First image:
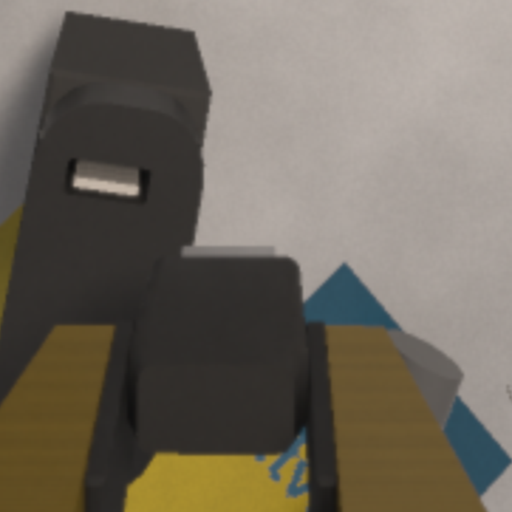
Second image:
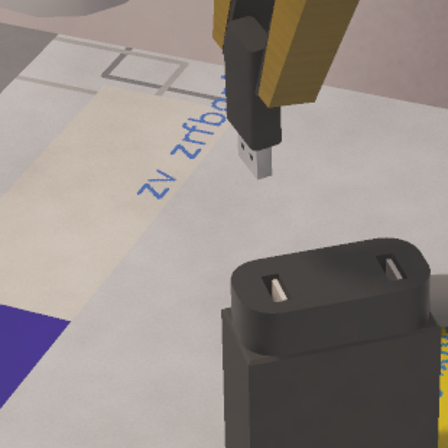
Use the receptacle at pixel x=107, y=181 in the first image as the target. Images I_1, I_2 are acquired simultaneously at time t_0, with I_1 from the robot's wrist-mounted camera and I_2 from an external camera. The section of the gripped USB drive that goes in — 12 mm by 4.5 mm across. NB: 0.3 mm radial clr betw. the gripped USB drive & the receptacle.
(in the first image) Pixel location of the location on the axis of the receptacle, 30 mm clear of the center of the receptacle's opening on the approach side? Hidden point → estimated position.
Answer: x=103, y=255

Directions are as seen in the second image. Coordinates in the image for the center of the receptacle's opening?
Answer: x=276, y=287

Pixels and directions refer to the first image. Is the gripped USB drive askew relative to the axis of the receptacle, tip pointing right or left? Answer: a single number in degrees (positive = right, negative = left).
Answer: 6

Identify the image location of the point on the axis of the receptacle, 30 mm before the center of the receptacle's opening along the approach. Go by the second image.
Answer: x=275, y=193

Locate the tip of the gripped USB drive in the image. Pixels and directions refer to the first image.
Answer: x=228, y=264

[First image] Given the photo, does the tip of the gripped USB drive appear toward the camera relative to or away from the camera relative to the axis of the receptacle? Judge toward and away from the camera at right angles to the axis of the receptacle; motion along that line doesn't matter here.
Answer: away

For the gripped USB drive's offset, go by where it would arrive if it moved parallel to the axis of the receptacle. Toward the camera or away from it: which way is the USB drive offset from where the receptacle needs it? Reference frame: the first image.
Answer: Away

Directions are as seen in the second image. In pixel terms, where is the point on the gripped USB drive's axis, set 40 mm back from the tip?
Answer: x=251, y=45

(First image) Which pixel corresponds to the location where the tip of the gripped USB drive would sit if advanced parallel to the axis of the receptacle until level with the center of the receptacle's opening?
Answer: x=212, y=191

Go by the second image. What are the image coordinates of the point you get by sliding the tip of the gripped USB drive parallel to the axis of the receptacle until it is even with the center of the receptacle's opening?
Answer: x=256, y=256

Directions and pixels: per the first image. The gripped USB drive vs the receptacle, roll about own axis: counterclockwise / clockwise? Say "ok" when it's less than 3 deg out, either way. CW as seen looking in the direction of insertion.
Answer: counterclockwise

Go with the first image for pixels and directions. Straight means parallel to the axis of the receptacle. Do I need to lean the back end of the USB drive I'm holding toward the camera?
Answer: No.

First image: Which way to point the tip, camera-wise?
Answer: Toward the camera.

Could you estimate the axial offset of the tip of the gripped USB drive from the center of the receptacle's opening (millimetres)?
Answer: 29.2 mm

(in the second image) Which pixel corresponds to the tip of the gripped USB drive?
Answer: x=255, y=165

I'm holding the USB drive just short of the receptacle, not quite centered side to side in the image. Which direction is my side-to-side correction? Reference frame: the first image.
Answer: Leftward.

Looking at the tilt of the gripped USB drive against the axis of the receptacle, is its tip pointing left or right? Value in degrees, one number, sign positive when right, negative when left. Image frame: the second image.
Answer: 1
